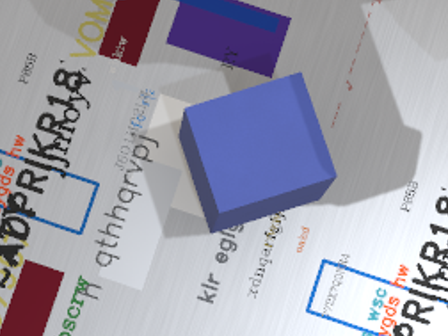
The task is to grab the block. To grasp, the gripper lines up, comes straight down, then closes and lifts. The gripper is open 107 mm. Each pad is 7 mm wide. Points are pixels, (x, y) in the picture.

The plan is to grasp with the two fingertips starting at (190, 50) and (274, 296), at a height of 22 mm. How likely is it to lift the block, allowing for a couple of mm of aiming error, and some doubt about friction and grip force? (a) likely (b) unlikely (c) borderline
a
